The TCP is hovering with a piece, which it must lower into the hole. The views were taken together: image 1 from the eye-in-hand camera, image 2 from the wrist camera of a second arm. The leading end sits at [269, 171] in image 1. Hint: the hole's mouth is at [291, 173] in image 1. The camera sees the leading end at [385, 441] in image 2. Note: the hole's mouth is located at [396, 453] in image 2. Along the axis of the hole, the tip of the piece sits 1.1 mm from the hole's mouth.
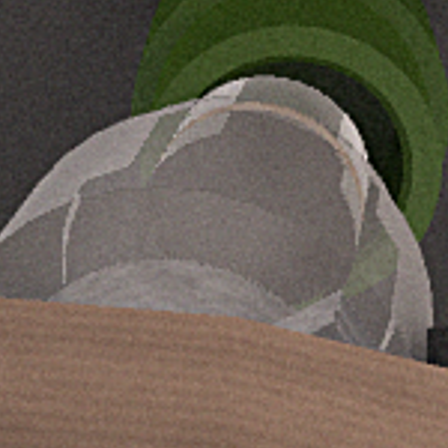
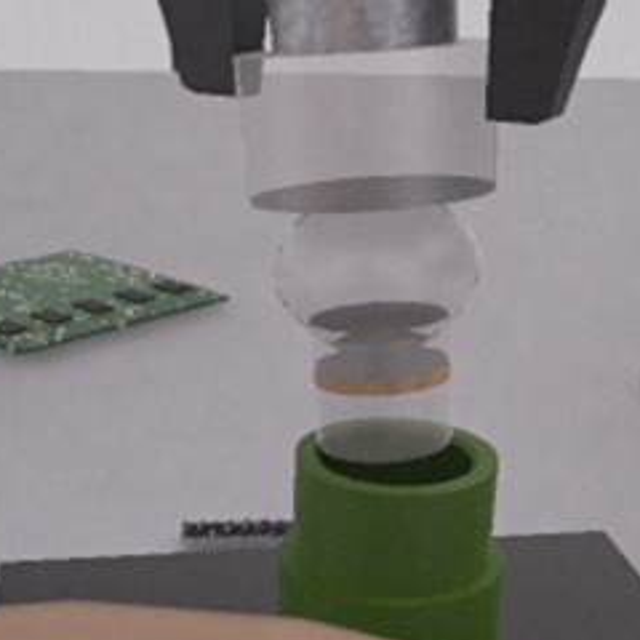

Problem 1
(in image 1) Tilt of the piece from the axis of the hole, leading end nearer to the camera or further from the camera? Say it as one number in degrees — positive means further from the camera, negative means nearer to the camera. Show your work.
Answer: Leading end at [269, 171]
20 mm back along its center line: [236, 260]
If it were straight, that would be at [266, 267]
The difference has a component of 6.4 px nearer to the camera
At about 12.46 px/mm, that's 6.4 / 12.46 = 0.5 mm
Its back end leans asin(0.5 / 20) = 1° that way, so its leading end points further from the camera
Final answer: 1

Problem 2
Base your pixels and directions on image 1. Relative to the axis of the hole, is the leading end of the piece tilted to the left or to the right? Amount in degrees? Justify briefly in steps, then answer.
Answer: Leading end at [269, 171]
20 mm back along its center line: [236, 260]
If it were straight, that would be at [266, 267]
The difference has a component of 30.4 px to the left
At about 13.63 px/mm, that's 30.4 / 13.63 = 2.2 mm
Its back end leans asin(2.2 / 20) = 6° that way, so its leading end points to the right
Final answer: 6 deg right

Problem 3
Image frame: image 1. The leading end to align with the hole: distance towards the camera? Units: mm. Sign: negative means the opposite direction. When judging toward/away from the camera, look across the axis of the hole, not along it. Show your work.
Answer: Image 1: leading end at [269, 171], hole at [291, 173]
Image 2: leading end at [385, 441], hole at [396, 453]
Let g be the gap along the axis, d the offset away from image 1's camera, and s the offset to the right in image 1
s ≈ -1.8 mm
In image 1 it looks -0.2 mm out along the axis: 0.35 g + 0.94 d + 0.02 s = -0.2
In image 2 it looks 1.4 mm out along the axis: 0.93 g - 0.35 d - 0.12 s = 1.4
Solving: g = 1.1 mm, d = -0.6 mm
Final answer: -0.6
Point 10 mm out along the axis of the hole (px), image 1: [291, 218]
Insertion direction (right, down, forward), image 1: [0.00, -0.45, 0.89]
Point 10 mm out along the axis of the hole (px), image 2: [400, 377]
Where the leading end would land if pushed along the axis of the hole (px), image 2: [384, 449]
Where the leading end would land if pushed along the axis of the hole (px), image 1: [270, 166]

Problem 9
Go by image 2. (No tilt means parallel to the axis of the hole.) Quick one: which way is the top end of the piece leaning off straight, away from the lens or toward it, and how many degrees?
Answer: Away from the lens, 4°
